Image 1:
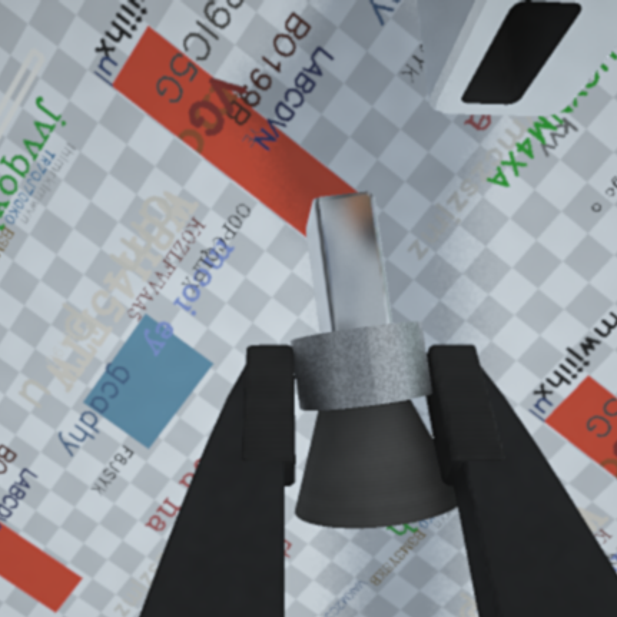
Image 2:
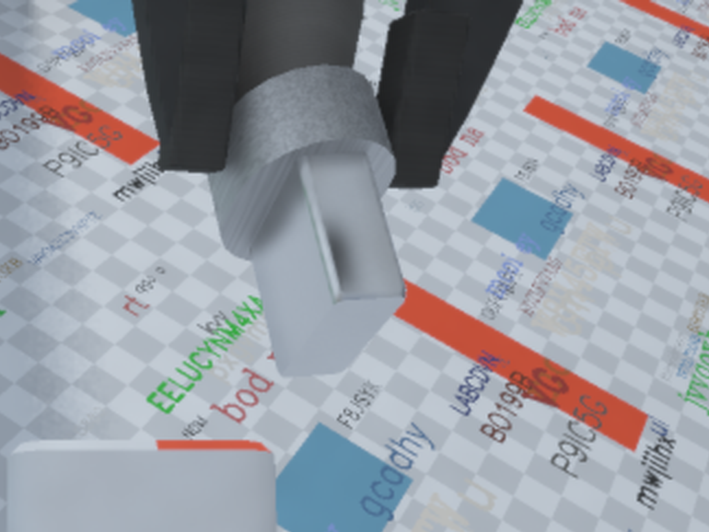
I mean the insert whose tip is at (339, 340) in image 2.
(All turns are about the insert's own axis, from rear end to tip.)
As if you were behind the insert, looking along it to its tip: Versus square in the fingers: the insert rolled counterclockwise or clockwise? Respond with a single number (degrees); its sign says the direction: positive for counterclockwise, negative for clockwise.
-1.3
